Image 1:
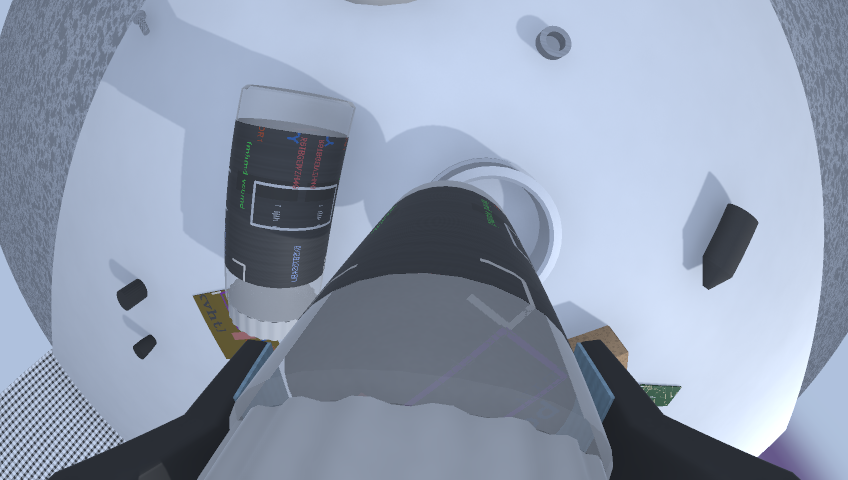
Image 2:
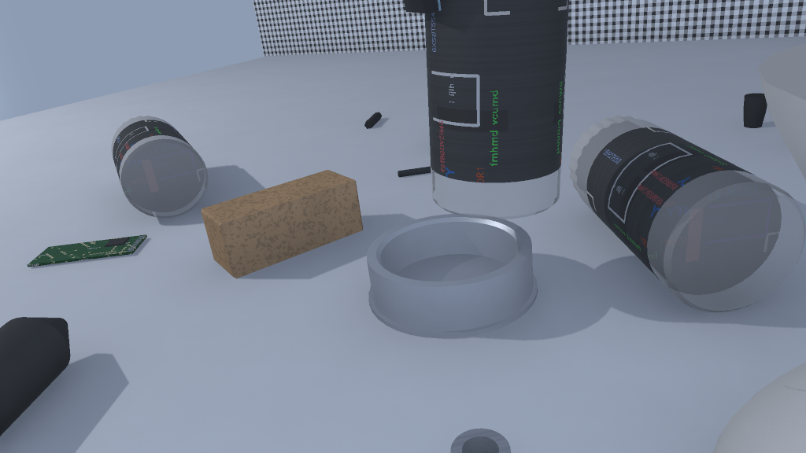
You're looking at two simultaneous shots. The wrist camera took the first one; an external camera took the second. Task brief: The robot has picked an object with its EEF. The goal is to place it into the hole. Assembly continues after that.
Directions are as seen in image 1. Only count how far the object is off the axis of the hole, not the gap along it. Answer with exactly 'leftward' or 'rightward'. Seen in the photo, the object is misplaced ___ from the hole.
leftward
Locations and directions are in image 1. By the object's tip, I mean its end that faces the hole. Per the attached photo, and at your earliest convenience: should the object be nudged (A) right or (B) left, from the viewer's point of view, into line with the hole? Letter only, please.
A
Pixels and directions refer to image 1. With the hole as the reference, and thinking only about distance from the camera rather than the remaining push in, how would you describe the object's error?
Closer to the camera than the target
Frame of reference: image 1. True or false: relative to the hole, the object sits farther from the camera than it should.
False
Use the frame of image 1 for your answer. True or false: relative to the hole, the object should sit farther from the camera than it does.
True
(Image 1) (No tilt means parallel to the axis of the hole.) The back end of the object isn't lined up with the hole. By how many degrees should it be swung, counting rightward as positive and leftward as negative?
+3.3°
